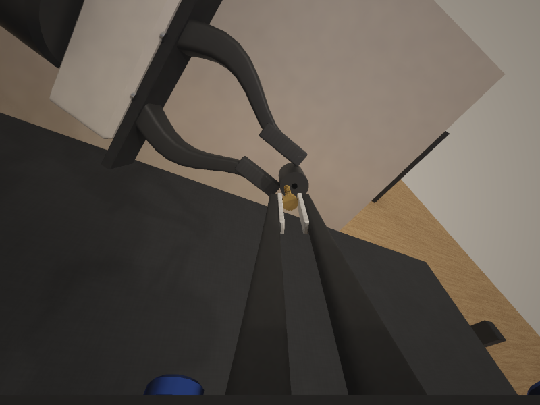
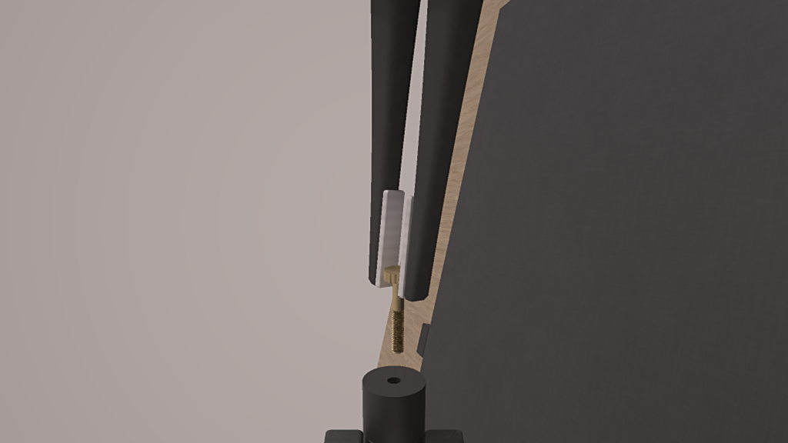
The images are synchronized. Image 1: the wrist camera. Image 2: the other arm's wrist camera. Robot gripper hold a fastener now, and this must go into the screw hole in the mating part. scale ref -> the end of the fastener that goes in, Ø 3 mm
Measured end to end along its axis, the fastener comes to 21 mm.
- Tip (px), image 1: (286, 187)
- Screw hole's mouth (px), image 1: (294, 186)
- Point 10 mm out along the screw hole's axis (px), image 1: (296, 192)
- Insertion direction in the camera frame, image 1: [0.00, -0.38, 0.93]
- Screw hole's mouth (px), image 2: (394, 380)
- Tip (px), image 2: (397, 351)
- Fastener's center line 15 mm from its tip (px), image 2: (398, 293)
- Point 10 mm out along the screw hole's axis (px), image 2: (394, 344)
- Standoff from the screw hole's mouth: 11.1 mm
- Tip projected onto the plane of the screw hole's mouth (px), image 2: (397, 392)
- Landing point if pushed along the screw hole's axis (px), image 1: (285, 181)
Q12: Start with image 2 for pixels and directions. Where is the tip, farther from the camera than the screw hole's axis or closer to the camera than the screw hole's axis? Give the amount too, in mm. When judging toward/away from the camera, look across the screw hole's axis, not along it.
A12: 5.9 mm closer
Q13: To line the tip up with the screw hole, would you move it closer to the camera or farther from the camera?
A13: Farther
